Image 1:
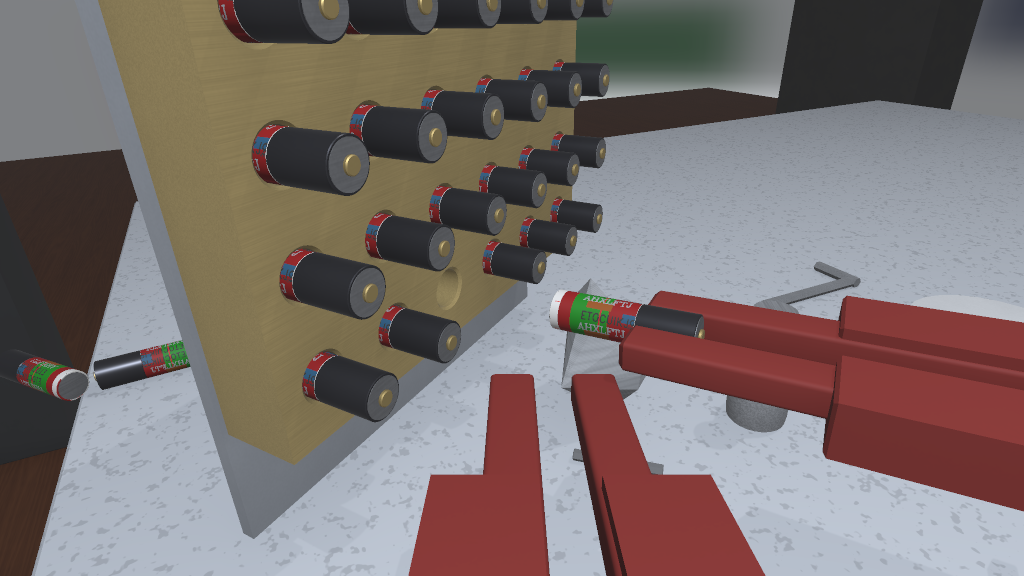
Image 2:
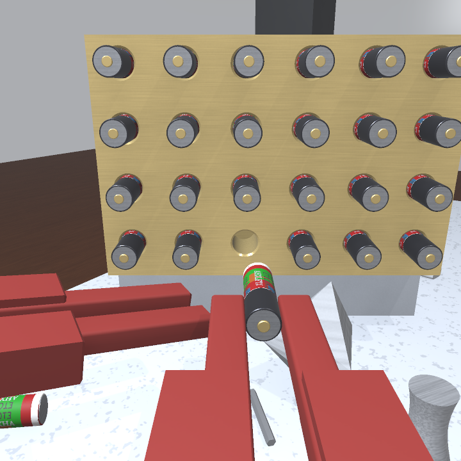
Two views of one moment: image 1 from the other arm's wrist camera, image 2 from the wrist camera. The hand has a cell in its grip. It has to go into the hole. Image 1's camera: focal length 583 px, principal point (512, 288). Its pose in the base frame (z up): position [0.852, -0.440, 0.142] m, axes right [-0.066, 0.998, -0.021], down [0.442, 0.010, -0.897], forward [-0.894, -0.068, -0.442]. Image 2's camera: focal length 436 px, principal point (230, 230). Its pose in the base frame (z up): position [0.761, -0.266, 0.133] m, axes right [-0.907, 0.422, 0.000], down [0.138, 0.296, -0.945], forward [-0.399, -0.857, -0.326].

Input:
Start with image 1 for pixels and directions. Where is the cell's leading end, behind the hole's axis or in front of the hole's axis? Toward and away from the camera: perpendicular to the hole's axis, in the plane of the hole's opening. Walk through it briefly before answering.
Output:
Image 1: tip at (557, 308), hole at (449, 288)
Image 2: tip at (257, 275), hole at (245, 243)
Let g be the gap along the axis, d the offset away from image 1's camera, and s the offset downward in image 1
s ≈ -1.7 mm
In image 1 it looks 39.1 mm out along the axis: 0.85 g + 0.53 d = 39.1
In image 2 it looks 4.7 mm across the axis (right is positive): 0.81 d - 0.59 s = 4.7
Solving: g = 43.2 mm, d = 4.6 mm
Final answer: behind
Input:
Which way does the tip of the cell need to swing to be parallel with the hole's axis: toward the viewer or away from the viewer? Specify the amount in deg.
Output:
toward, 2°
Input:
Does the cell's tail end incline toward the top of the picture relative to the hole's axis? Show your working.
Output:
Tip at (557, 308)
50 mm back along its center line: (698, 336)
If it were straight, that would be at (698, 341)
The difference has a component of 5.1 px toward the top of the picture
At about 3.12 px/mm, that's 5.1 / 3.12 = 1.6 mm
Its tail end leans asin(1.6 / 50) = 2° that way, so its tip points toward the bottom of the picture
Final answer: yes
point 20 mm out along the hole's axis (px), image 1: (494, 299)
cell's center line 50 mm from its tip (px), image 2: (263, 325)
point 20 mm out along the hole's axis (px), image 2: (246, 256)
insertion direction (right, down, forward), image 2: [0.00, -0.33, 0.95]
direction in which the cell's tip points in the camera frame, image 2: [0.01, -0.28, 0.96]
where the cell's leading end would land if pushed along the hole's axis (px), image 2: (253, 244)
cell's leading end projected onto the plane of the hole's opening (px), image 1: (456, 285)
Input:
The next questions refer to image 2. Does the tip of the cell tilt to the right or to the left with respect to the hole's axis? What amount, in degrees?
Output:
0°
